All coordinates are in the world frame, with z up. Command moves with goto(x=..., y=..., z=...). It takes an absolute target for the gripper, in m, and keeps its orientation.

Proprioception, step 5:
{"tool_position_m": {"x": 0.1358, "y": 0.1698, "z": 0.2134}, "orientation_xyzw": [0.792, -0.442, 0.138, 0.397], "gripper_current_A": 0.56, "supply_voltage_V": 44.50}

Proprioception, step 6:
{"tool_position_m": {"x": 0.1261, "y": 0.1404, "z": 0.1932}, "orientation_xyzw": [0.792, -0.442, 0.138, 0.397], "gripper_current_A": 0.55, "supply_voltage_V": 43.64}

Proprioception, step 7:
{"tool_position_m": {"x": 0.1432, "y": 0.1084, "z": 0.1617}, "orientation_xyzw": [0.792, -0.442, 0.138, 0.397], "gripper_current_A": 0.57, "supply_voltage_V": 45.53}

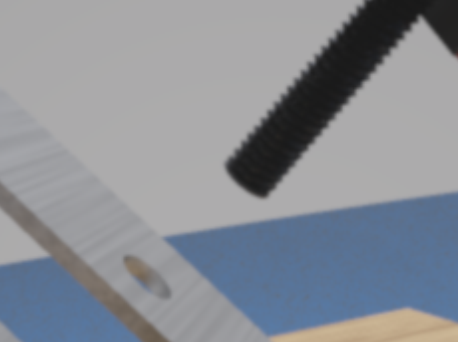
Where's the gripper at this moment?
{"x": 0.1432, "y": 0.1084, "z": 0.1617}
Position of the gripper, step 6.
{"x": 0.1261, "y": 0.1404, "z": 0.1932}
